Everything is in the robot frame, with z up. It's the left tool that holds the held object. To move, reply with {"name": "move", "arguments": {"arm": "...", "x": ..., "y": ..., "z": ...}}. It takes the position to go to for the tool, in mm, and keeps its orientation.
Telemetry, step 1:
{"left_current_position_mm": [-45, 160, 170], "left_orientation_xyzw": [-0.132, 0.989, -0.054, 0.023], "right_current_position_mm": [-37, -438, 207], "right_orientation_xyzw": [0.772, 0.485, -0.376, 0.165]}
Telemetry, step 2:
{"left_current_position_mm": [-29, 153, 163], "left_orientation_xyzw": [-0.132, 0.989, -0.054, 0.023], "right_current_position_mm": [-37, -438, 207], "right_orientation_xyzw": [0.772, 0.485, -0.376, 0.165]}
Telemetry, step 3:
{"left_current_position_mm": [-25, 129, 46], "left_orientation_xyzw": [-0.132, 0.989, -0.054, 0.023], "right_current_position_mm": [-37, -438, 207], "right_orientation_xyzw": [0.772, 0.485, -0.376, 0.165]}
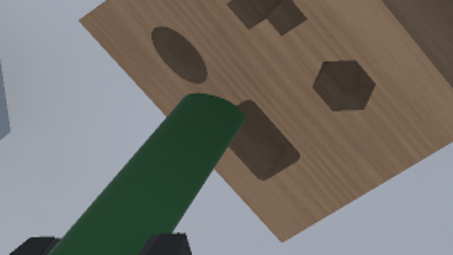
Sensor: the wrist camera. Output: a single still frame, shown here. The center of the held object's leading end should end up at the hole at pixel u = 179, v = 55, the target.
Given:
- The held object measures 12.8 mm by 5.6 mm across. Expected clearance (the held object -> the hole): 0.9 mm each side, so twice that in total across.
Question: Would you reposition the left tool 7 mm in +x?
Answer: {"name": "move", "arguments": {"arm": "left", "x": -18, "y": 129, "z": 46}}
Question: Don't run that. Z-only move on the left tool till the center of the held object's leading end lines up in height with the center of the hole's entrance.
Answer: {"name": "move", "arguments": {"arm": "left", "x": -25, "y": 129, "z": 45}}
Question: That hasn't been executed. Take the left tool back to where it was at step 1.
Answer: {"name": "move", "arguments": {"arm": "left", "x": -45, "y": 160, "z": 170}}
